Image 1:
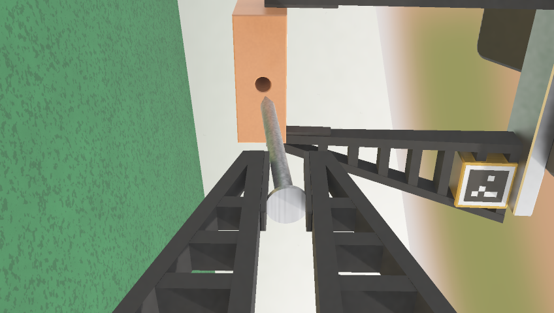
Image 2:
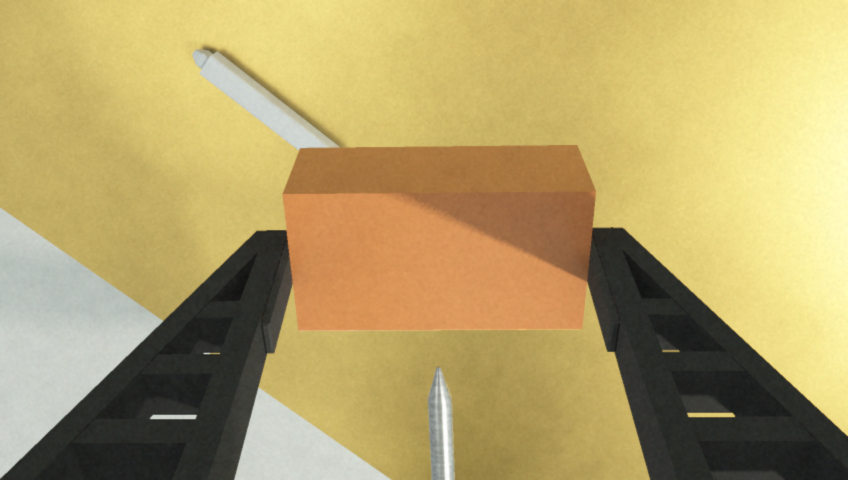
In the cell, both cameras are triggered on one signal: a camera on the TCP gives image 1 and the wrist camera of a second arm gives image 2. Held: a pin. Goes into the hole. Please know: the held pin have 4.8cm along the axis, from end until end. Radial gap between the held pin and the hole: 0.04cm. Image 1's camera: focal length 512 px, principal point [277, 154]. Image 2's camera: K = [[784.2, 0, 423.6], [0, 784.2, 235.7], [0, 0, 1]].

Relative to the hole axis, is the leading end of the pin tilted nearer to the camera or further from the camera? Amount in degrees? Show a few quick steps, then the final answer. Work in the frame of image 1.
If it were straight, the pin would be seen about 23° from end-on
It's seen about 25° from end-on
Its tail end leans 25 - 23 = 2° further from the camera, so its leading end points nearer to the camera
Final answer: 2° nearer

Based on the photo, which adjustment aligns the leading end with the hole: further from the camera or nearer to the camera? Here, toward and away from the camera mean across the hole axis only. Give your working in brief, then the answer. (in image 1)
Image 1: leading end at [265, 97], hole at [262, 84]
Image 2: leading end at [438, 366], hole at [442, 303]
Let g be the gap along the axis, d the offset away from image 1's camera, and s the offset to the right in image 1
s ≈ 1.1 mm
In image 1 it looks 3.2 mm out along the axis: 0.37 g + 0.93 d - 0.01 s = 3.2
In image 2 it looks 9.4 mm out along the axis: 0.83 g - 0.07 d + 0.56 s = 9.4
Solving: g = 10.5 mm, d = -0.7 mm
Final answer: further

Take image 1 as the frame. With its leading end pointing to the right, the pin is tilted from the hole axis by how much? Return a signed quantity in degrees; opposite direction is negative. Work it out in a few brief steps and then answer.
Leading end at [265, 97]
30 mm back along its center line: [277, 155]
If it were straight, that would be at [260, 152]
The difference has a component of 17.5 px to the right
At about 4.64 px/mm, that's 17.5 / 4.64 = 3.8 mm
Its tail end leans asin(3.8 / 30) = 7° that way, so its leading end points to the left
Final answer: -7
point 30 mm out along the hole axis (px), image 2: [443, 456]
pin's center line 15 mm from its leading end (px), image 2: [442, 449]
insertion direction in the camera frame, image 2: [-0.02, -0.87, -0.49]
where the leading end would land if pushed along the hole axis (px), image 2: [437, 308]
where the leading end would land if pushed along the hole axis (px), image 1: [267, 82]
